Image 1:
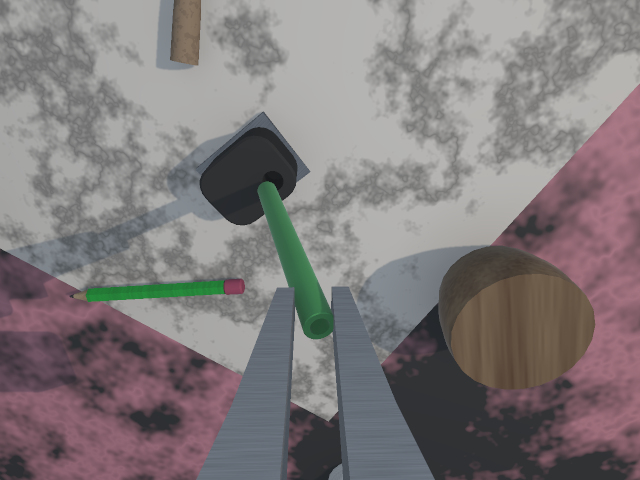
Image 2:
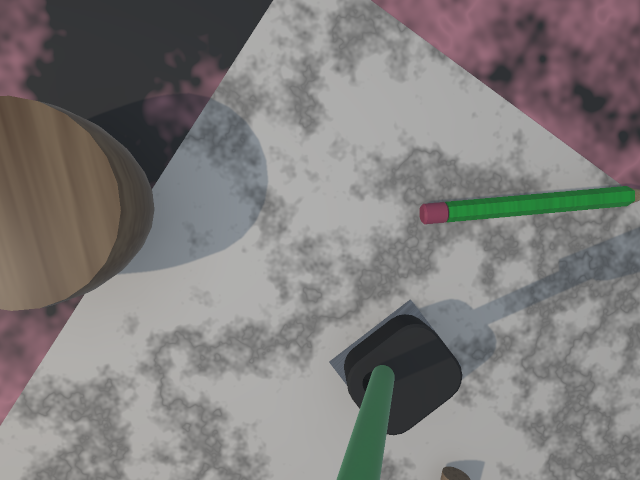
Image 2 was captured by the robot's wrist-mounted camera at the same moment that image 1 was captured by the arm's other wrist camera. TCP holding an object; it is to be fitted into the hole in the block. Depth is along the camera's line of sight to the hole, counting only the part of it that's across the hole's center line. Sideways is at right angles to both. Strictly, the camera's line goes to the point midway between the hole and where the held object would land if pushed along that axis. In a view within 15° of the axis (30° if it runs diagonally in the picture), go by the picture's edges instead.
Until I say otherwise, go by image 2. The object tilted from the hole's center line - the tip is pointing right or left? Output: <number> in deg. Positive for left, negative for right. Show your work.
Tip at [383, 376]
50 mm back along its center line: [370, 427]
If it were straight, that would be at [409, 434]
The difference has a component of 33.1 px left
At about 3.25 px/mm, that's 33.1 / 3.25 = 10.2 mm
Its tail end leans asin(10.2 / 50) = 12° that way, so its tip points right
Answer: -12
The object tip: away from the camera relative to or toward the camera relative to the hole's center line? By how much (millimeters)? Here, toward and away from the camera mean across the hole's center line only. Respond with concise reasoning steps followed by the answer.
Image 2: tip at [383, 376], hole at [375, 383]
Image 1: tip at [266, 190], hole at [272, 181]
Let g be the gap along the axis, d the offset away from image 2's camera, and s the offset to the right in image 2
s ≈ 4.4 mm
In image 2 it looks -1.5 mm out along the axis: 0.37 g + 0.93 d - 0.03 s = -1.5
In image 1 it looks 5.5 mm out along the axis: 0.33 g - 0.72 d + 0.61 s = 5.5
Solving: g = 2.9 mm, d = -2.6 mm
Answer: toward, 2.6 mm
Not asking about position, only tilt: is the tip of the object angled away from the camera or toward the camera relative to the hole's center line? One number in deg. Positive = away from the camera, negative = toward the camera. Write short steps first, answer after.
Tip at [383, 376]
50 mm back along its center line: [370, 427]
If it were straight, that would be at [409, 434]
The difference has a component of 18.9 px toward the camera
At about 3.25 px/mm, that's 18.9 / 3.25 = 5.8 mm
Its tail end leans asin(5.8 / 50) = 7° that way, so its tip points away from the camera
Answer: 7
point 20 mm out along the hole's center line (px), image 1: [269, 194]
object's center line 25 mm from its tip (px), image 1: [274, 209]
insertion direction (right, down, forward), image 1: [-0.02, -0.45, 0.89]
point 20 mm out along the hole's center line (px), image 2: [382, 402]
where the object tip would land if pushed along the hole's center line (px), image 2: [382, 374]
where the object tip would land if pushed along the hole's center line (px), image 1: [267, 188]
